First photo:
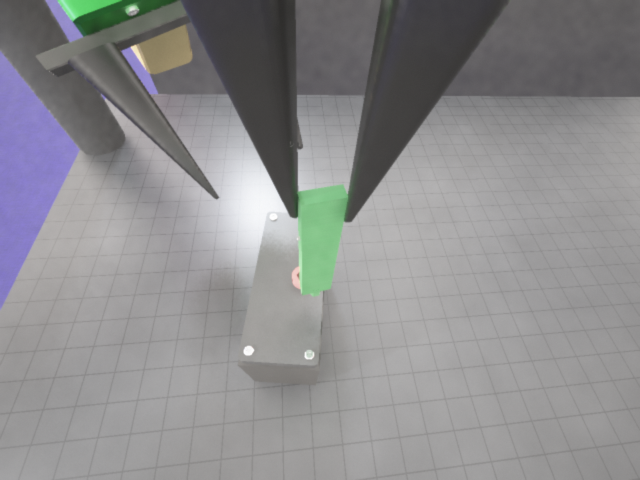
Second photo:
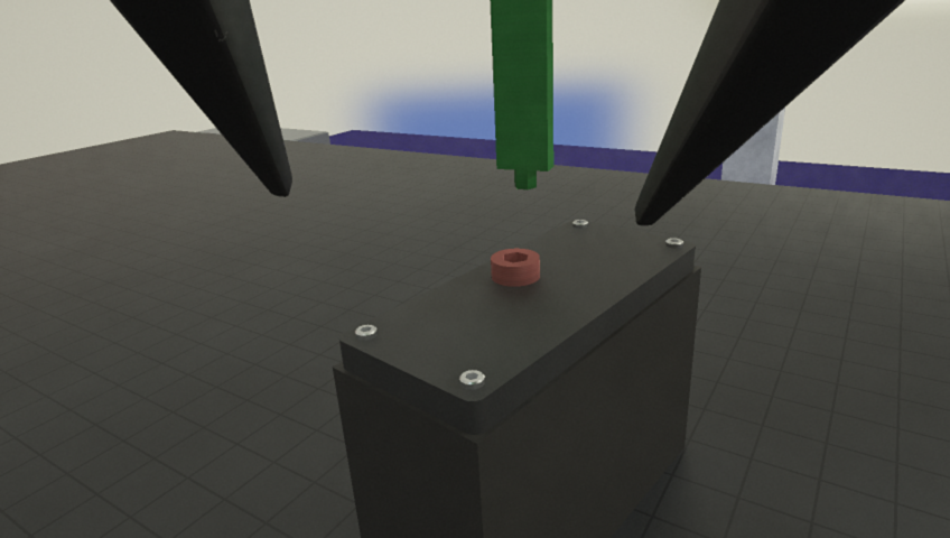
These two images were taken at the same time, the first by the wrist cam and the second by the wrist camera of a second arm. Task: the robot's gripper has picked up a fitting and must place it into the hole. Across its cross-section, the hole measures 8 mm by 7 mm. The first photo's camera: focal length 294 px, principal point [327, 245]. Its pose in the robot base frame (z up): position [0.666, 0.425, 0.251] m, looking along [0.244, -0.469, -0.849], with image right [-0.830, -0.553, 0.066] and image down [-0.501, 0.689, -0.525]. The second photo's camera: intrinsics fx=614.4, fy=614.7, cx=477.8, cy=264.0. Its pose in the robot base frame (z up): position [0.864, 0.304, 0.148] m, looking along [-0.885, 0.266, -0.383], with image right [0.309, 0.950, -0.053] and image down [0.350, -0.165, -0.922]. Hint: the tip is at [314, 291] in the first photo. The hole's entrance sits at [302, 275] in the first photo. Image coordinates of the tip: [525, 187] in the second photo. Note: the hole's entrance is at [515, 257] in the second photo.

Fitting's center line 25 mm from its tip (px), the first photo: [316, 271]
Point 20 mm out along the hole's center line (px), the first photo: [302, 260]
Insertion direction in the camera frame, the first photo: [-0.07, 0.52, 0.85]
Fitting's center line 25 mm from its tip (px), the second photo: [523, 100]
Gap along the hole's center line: 15 mm
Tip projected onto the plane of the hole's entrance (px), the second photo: [526, 234]
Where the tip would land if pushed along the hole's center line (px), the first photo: [314, 301]
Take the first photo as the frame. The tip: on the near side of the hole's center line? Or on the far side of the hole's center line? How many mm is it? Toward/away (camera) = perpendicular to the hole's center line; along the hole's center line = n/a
Near side, 17 mm
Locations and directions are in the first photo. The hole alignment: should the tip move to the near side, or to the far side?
Far side
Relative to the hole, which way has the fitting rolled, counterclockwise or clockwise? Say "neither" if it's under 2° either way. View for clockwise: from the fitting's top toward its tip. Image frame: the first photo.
Counterclockwise
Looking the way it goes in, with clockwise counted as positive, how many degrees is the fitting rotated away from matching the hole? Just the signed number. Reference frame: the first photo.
-19
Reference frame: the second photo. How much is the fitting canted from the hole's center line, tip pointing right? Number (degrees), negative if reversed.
0
